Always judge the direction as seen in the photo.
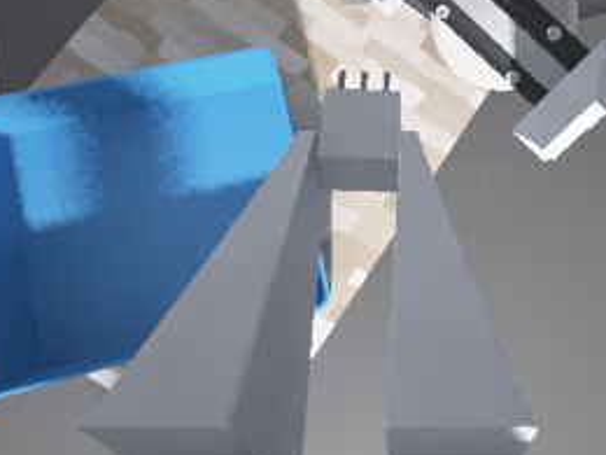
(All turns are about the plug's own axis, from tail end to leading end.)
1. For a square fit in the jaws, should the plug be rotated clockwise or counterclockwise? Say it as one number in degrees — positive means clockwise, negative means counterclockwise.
-5
